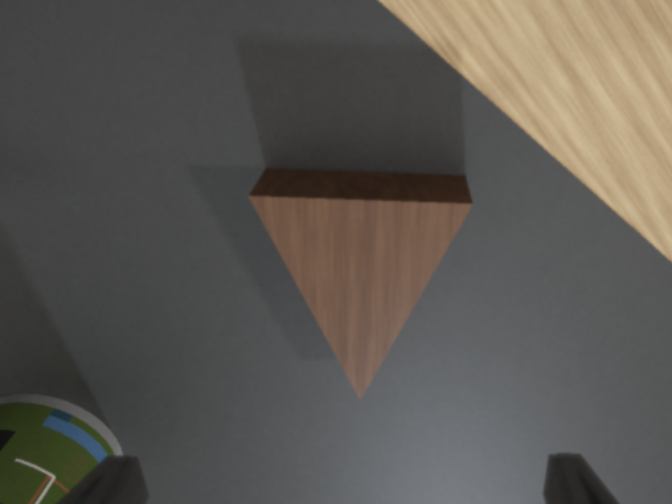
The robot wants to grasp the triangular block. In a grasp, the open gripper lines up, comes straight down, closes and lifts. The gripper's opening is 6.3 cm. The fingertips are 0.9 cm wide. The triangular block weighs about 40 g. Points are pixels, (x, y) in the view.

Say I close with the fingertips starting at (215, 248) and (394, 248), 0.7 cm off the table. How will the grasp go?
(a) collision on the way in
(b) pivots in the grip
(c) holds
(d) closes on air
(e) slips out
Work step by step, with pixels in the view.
Way in: a finger hits the triangular block at (393, 283).
Answer: a
